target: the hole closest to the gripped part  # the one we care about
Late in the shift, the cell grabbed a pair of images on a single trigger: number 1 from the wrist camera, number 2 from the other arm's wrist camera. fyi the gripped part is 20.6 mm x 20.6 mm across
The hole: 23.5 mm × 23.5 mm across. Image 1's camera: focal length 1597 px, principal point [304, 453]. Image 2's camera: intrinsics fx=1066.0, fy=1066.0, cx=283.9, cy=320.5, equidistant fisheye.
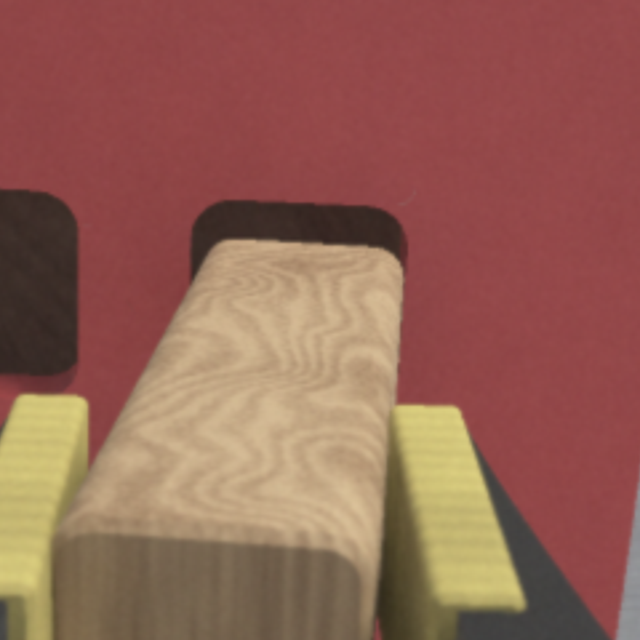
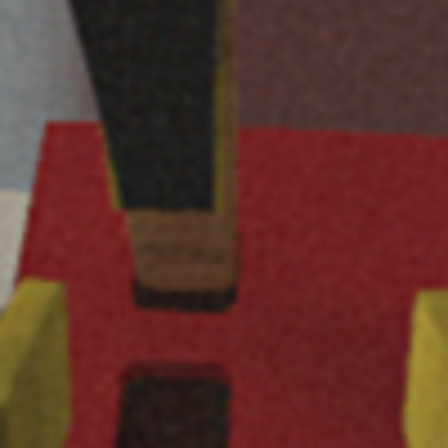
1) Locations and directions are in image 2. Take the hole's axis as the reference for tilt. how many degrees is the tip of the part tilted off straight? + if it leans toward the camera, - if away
-6°
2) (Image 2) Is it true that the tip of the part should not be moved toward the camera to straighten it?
No
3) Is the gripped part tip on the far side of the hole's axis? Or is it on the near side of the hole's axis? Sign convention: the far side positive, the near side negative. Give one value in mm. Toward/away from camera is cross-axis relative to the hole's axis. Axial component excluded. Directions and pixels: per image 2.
0.4
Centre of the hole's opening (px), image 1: [295, 308]
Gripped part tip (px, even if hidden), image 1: [301, 337]
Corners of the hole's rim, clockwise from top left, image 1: [190, 197], [411, 207], [394, 413], [184, 405]
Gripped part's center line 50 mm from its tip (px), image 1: [245, 534]
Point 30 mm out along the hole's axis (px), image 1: [303, 404]
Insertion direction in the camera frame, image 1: [-0.03, -0.38, 0.93]
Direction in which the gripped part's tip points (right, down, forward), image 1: [0.08, -0.37, 0.93]
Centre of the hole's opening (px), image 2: [185, 266]
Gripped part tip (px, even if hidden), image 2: [188, 246]
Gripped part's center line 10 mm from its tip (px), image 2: [186, 224]
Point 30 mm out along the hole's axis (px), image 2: [179, 183]
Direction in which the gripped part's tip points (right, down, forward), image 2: [-0.03, 0.40, 0.92]
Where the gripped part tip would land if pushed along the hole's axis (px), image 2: [190, 264]
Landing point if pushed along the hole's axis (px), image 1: [299, 317]
